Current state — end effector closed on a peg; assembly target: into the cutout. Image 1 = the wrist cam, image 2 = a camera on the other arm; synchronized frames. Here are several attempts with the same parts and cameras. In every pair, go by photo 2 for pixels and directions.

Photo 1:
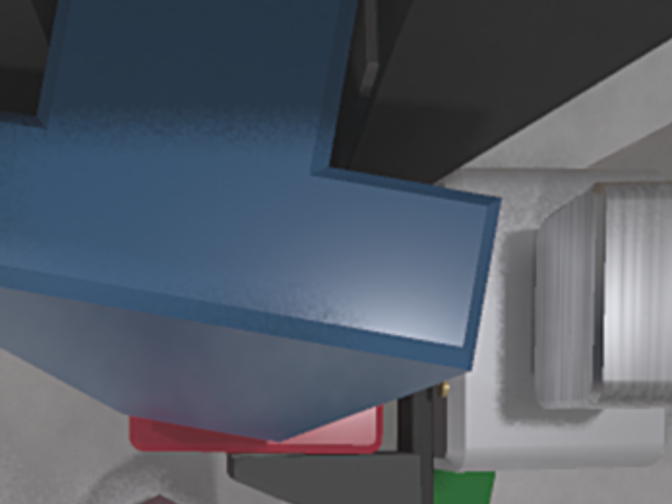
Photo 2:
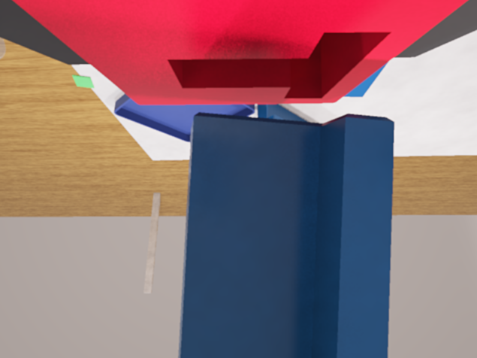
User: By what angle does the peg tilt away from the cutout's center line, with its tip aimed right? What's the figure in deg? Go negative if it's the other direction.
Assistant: 3

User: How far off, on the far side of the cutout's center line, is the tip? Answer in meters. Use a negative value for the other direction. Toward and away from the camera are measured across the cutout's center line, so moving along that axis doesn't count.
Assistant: 0.0059

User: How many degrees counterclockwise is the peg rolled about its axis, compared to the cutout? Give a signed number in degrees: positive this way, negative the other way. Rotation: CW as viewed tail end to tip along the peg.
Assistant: -10

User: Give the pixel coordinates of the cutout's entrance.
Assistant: [261, 75]

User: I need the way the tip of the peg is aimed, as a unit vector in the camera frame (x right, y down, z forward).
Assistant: [0.05, -1.00, 0.04]

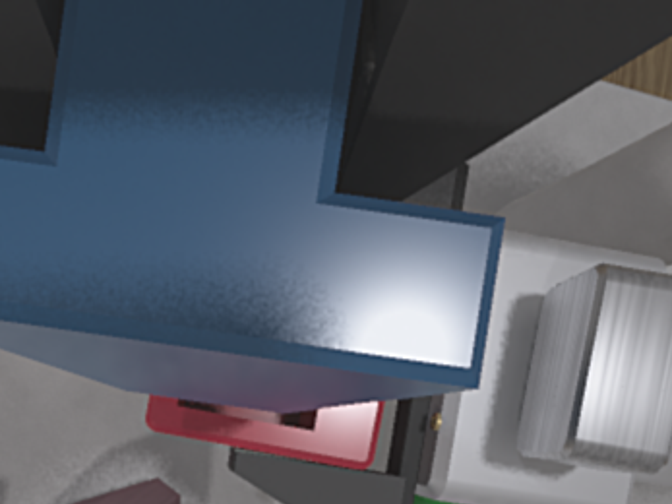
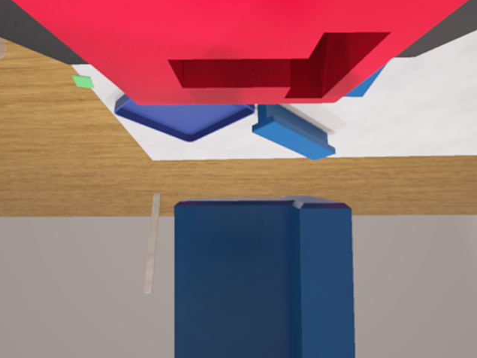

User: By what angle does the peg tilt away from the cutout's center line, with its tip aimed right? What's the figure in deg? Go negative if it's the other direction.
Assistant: 0

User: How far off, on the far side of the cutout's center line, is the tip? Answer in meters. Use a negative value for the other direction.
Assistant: 0.0123

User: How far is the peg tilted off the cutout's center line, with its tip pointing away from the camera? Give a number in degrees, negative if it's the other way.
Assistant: 0

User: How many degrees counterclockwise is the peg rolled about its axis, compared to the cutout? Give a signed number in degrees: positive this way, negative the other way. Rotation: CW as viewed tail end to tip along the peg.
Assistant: 2

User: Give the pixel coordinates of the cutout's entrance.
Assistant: [261, 75]

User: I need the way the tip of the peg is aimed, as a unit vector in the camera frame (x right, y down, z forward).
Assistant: [-0.01, -1.00, 0.04]

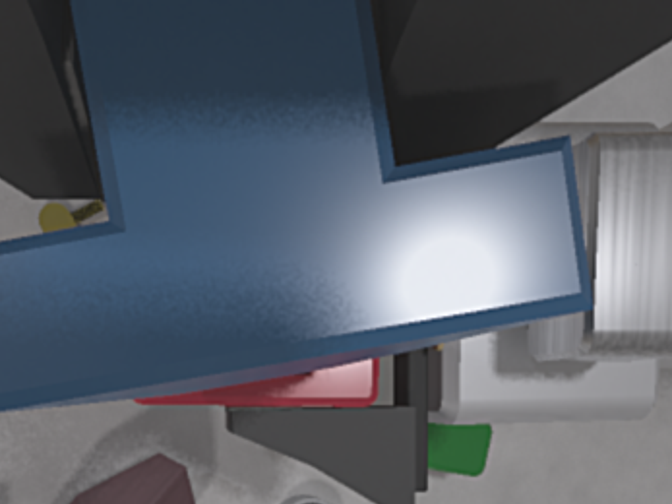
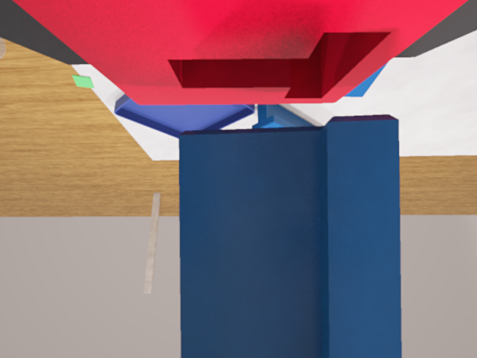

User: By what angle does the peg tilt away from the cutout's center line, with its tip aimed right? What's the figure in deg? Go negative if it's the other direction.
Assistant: 0

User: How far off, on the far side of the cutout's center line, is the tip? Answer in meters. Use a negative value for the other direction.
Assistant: -0.0010

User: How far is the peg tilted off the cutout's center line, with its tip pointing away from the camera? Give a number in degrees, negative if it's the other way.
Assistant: -2

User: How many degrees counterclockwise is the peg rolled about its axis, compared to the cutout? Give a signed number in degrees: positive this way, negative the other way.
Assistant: 10

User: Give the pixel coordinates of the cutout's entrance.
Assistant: [261, 75]

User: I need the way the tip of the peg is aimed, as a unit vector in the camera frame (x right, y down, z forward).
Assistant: [-0.01, -1.00, 0.00]

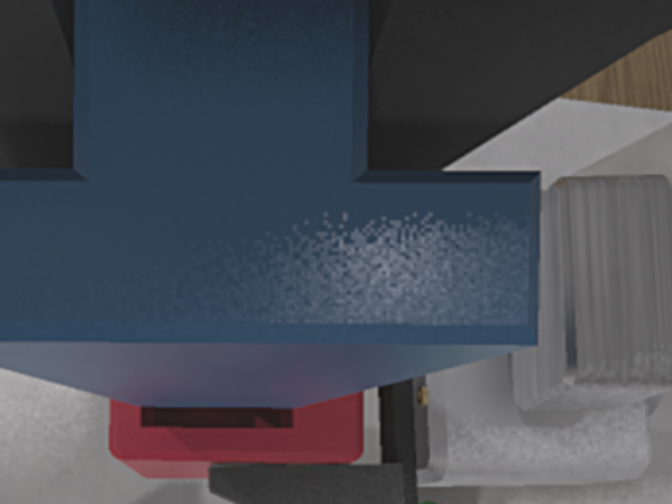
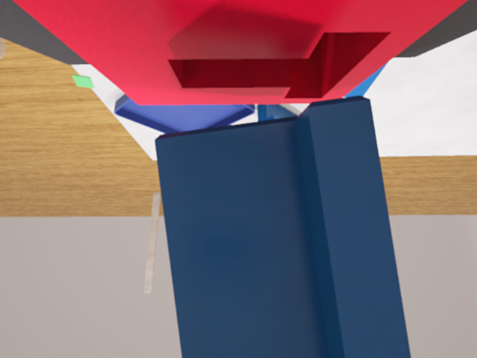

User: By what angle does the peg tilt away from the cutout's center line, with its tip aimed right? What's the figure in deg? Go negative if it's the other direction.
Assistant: -7

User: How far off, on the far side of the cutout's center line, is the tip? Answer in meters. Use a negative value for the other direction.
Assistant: -0.0004

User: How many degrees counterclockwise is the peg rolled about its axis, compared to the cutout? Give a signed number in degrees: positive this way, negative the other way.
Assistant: 0

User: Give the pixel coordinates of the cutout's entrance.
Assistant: [261, 75]

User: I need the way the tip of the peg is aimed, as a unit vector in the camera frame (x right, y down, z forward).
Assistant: [-0.14, -0.99, 0.04]
